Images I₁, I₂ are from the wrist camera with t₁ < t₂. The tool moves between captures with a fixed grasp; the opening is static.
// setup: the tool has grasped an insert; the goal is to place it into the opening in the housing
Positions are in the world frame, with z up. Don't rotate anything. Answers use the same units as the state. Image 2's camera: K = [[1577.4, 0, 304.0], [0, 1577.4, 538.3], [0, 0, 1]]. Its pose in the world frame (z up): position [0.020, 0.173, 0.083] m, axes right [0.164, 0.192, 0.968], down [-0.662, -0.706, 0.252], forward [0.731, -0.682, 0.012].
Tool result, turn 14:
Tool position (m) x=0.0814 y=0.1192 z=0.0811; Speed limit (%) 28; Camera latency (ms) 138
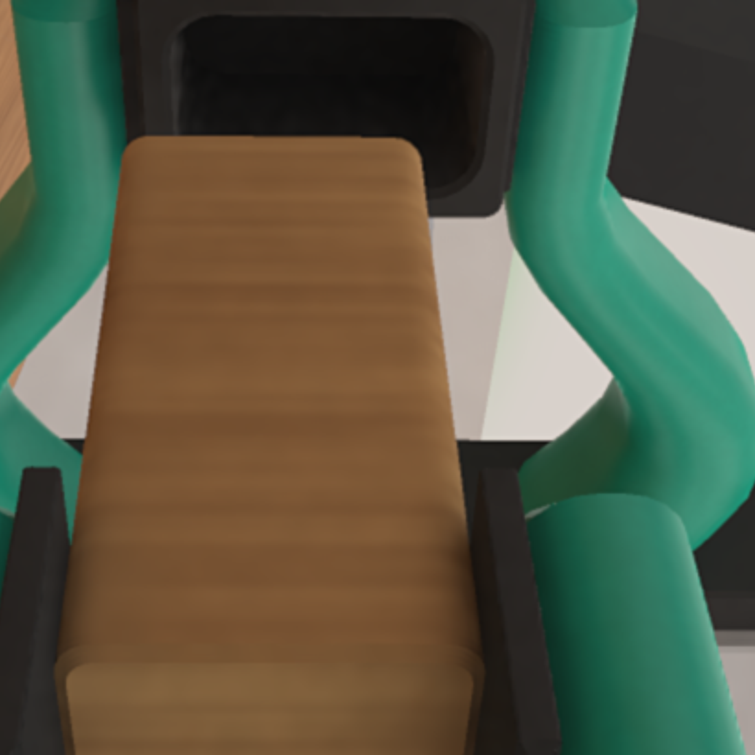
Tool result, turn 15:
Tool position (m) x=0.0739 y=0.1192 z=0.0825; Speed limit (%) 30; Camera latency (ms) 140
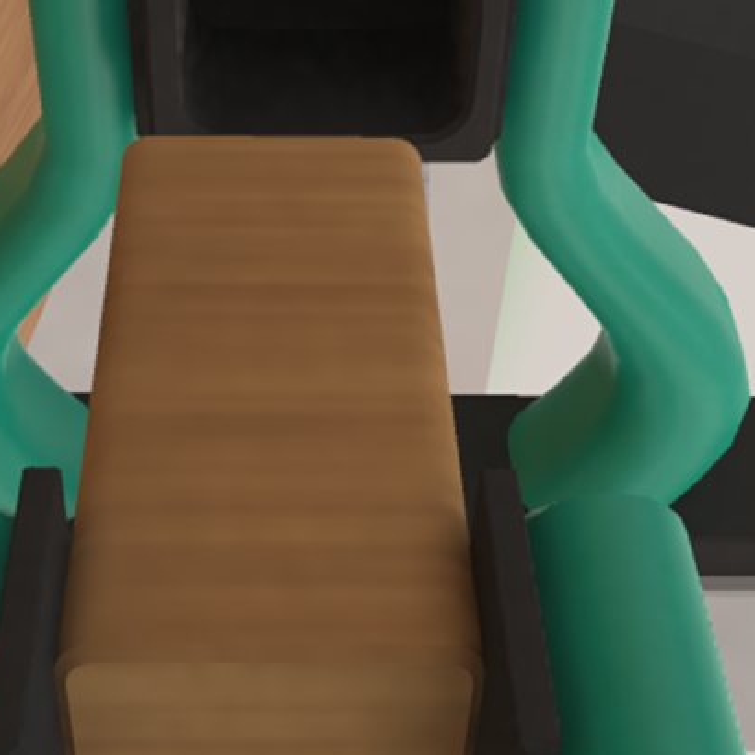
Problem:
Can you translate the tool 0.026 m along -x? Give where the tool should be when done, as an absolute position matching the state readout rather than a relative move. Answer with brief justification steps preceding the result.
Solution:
Now at x=0.0739 y=0.1192 z=0.0825
Move by x=-0.0260 y=0.0000 z=0.0000
x: 0.0739 - 0.0260 = 0.0479
y: 0.1192 + 0.0000 = 0.1192
z: 0.0825 + 0.0000 = 0.0825
=> x=0.0479 y=0.1192 z=0.0825
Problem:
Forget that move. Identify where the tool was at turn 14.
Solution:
x=0.0814 y=0.1192 z=0.0811
